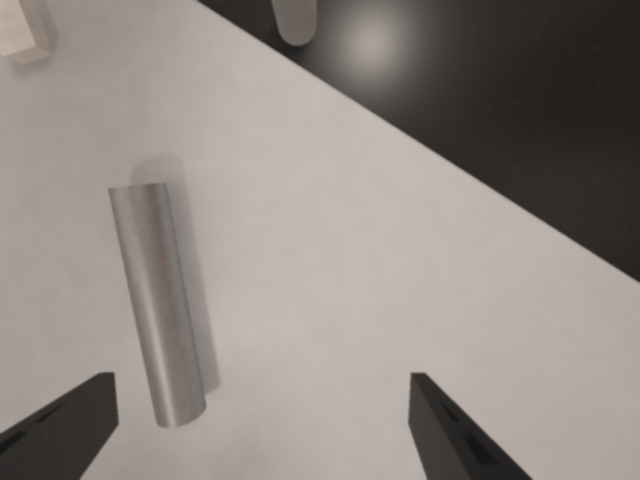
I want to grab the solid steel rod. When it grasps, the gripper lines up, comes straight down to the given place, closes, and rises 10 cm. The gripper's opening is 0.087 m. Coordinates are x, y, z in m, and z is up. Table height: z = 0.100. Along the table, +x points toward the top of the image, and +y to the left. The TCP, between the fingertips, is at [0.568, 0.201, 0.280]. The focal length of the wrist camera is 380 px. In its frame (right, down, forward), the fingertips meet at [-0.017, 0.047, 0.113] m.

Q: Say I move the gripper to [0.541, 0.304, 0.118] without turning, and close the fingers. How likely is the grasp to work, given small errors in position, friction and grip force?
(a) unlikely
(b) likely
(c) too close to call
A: c
